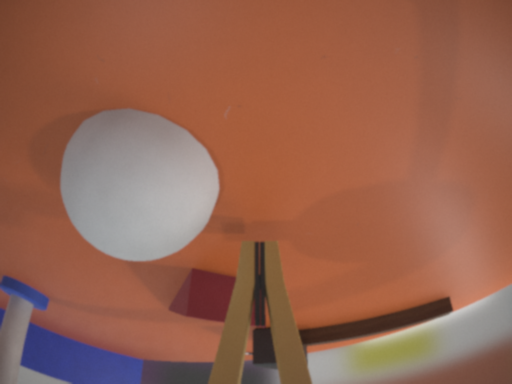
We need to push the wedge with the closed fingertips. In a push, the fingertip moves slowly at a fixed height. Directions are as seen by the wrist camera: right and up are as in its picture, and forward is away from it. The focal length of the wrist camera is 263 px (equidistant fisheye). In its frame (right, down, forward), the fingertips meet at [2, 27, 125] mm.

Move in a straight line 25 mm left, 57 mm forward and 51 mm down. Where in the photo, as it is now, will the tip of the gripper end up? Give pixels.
[224, 298]

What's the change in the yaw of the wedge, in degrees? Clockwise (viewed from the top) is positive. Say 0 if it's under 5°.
0

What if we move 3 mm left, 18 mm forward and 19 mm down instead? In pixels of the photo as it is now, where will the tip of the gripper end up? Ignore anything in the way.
[253, 274]
